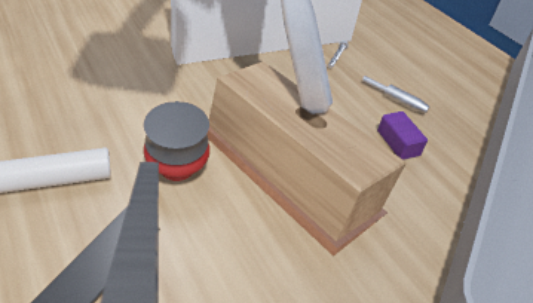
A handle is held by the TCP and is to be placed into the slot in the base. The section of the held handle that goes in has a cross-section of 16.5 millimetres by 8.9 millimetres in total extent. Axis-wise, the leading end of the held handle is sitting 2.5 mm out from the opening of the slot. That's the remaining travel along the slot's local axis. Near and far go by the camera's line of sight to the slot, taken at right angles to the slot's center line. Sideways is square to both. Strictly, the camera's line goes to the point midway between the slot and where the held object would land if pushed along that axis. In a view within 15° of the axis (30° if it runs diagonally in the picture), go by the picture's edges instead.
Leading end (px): [318, 111]
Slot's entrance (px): [311, 117]
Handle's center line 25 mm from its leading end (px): [309, 67]
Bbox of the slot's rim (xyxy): [295, 107, 327, 128]
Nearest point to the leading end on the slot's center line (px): [312, 114]
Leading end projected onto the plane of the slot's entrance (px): [317, 114]
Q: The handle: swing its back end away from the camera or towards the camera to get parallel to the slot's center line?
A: Towards
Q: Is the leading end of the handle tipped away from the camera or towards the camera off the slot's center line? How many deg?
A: 10.5° towards
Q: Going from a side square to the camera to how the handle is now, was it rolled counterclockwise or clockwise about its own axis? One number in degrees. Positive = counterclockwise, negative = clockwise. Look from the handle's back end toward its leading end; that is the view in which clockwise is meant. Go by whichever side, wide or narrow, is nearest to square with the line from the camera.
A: -12.3
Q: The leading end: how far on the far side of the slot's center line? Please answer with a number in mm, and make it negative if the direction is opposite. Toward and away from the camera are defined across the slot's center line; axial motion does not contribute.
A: 4.6
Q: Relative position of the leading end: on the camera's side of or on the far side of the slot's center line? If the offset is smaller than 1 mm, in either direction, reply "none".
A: Far side
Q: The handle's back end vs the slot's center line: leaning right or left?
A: Left
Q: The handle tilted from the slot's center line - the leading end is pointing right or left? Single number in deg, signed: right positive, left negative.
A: 28.5
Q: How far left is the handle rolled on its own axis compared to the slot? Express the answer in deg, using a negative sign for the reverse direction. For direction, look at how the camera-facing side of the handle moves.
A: -31.5
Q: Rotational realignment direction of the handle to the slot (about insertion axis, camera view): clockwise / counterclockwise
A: clockwise
